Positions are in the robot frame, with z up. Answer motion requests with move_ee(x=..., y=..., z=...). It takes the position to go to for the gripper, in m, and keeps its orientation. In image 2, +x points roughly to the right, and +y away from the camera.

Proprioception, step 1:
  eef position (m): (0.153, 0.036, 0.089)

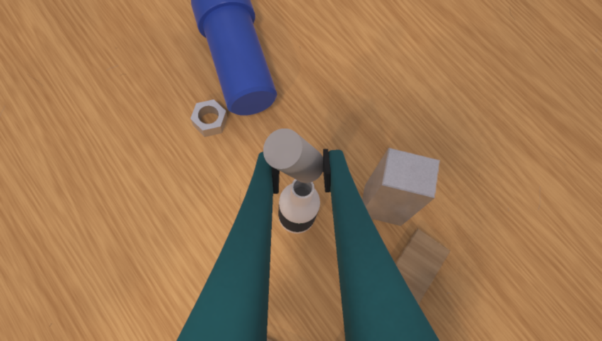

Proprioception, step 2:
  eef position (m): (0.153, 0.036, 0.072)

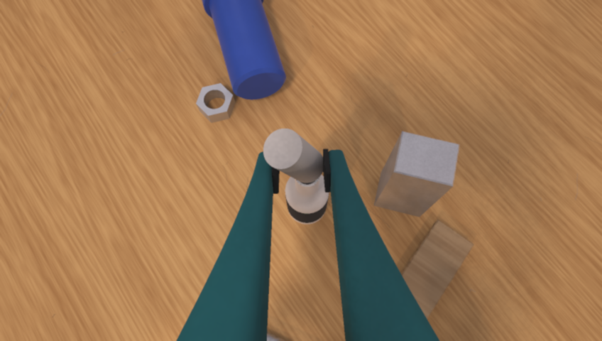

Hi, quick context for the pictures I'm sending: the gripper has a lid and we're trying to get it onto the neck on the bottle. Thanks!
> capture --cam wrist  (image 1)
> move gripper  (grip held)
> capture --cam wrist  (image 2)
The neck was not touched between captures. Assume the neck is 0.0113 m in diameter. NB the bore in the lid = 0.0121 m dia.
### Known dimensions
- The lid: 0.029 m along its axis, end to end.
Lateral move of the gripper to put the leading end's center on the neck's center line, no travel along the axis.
move_ee(x=0.153, y=0.036, z=0.072)
